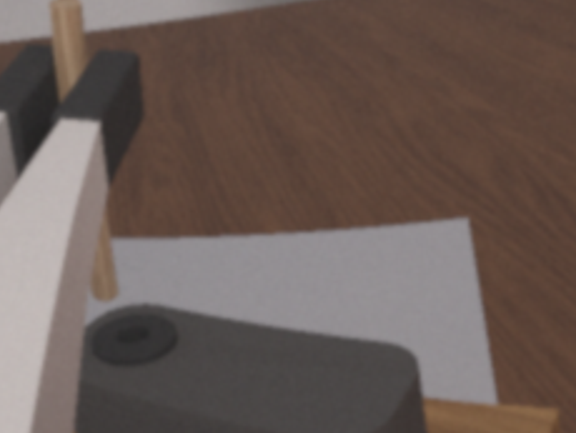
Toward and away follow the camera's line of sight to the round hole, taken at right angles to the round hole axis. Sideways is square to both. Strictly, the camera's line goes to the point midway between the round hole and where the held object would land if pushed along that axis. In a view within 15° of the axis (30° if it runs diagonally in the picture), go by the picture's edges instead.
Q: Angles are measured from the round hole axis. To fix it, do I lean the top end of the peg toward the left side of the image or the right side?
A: Left side
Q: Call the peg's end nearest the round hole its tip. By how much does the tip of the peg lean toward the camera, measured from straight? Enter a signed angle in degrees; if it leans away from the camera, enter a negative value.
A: -13°
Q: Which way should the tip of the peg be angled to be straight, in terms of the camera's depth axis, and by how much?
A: Toward the camera, 13°
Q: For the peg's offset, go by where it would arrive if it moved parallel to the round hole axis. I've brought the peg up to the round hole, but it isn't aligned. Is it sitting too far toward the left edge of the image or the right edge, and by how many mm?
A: The left edge, 3.5 mm
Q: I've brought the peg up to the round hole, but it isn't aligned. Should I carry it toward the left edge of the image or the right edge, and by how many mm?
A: The right edge, 3.5 mm
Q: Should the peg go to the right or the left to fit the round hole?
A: It should go to the right.
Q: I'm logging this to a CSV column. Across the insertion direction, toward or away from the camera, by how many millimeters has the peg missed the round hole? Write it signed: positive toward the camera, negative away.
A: -2.5
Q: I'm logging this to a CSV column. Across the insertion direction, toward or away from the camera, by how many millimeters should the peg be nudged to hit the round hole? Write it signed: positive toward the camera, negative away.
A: 2.5
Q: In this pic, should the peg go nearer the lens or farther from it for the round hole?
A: Nearer
